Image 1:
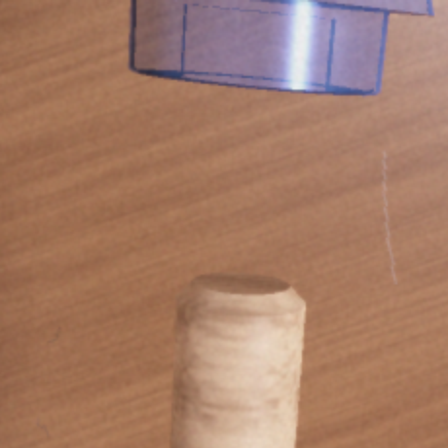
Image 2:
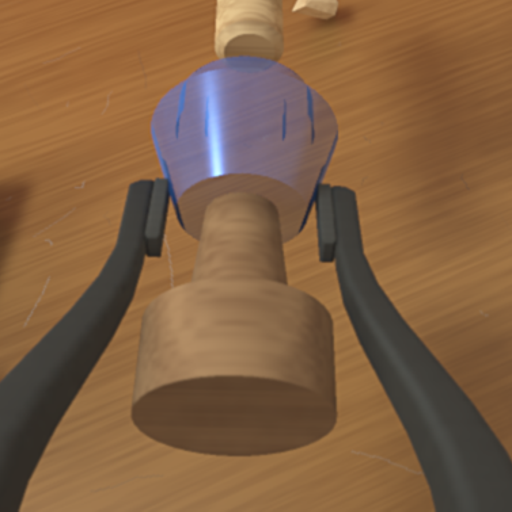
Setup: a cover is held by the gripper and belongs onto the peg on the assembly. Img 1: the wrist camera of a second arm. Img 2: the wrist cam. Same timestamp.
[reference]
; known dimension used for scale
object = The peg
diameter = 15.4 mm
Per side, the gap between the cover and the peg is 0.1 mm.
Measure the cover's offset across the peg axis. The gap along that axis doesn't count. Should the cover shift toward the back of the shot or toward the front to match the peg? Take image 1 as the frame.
Toward the back
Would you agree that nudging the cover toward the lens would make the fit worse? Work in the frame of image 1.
Yes
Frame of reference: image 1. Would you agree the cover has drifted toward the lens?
Yes
